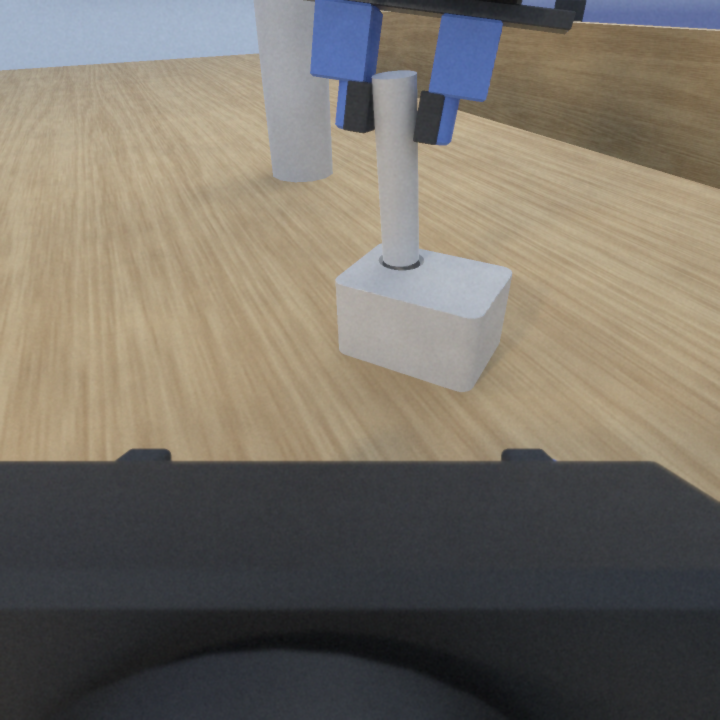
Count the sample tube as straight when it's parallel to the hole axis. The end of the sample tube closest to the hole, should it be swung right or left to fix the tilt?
It should be swung left.
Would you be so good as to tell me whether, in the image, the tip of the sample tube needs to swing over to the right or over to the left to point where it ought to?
It needs to swing 3.7° over to the left.
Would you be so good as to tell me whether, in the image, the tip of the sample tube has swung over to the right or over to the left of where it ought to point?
It has swung 3.7° over to the right.
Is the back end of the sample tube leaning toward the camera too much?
Yes
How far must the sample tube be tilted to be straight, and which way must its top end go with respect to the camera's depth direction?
1.8 degrees, top end away from the camera
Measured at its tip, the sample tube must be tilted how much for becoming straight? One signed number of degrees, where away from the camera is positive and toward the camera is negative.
-1.8°
